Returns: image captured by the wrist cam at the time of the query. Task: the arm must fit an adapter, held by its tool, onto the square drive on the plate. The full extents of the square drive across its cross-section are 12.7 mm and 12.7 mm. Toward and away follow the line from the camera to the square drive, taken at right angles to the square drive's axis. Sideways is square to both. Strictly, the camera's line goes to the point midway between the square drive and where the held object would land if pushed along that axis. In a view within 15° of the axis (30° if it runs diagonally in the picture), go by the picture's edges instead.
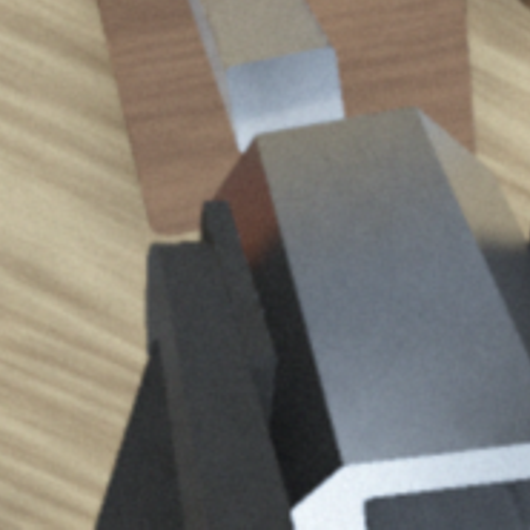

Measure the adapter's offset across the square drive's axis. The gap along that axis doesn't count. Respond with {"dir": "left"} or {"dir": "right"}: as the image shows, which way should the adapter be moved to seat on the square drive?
{"dir": "left"}

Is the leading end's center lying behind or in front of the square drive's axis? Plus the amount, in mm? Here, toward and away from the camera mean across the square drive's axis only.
behind, 0.9 mm

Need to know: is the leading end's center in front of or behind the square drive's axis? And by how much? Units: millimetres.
behind, 0.9 mm

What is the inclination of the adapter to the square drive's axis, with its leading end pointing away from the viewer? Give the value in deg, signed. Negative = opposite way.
-14.6

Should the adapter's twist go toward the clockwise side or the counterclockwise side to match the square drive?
clockwise

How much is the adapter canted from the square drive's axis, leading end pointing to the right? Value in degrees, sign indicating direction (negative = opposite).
5.9

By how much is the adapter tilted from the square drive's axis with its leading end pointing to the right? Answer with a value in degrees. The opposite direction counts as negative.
5.9

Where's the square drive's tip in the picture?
(286, 101)

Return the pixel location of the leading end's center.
(340, 193)

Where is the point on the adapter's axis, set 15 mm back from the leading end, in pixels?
(392, 345)

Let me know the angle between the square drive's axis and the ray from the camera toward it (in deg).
39.4°

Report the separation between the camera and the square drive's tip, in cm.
11.5 cm

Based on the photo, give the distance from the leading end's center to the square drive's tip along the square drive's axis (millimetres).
14.8 mm

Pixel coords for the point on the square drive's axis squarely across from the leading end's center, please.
(326, 191)

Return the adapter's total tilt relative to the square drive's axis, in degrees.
15.7°
